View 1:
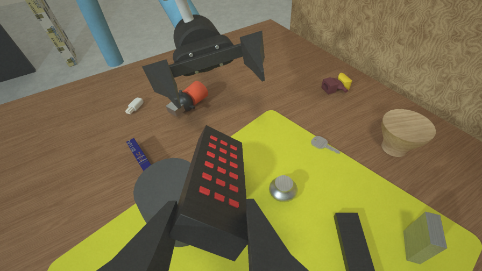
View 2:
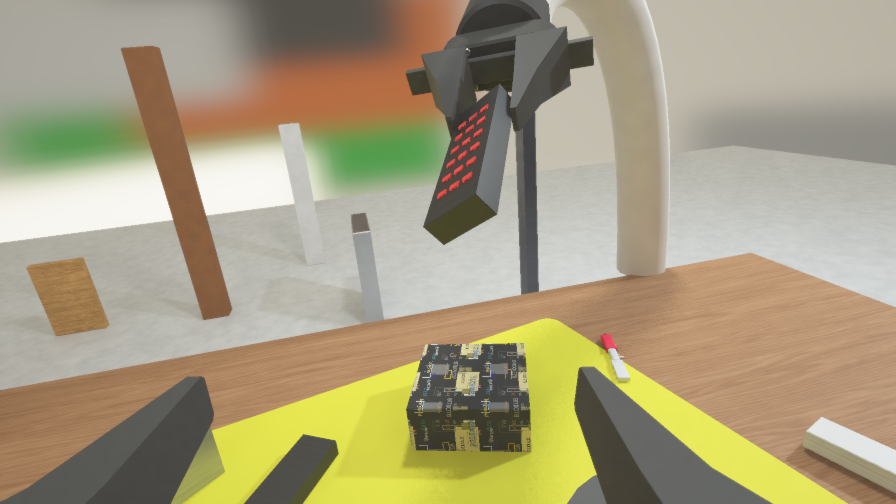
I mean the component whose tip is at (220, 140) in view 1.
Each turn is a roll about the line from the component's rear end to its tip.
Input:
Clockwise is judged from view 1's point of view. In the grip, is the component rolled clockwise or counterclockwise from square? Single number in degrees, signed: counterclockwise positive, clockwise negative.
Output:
-29

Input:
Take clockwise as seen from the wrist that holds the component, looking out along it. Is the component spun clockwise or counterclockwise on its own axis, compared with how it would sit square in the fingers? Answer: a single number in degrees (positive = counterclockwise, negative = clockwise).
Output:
-29

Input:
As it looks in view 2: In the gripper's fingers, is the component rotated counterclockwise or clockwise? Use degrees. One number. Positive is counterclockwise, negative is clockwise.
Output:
+29

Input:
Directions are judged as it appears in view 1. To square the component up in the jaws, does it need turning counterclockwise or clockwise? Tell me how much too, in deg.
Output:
counterclockwise, 29 deg
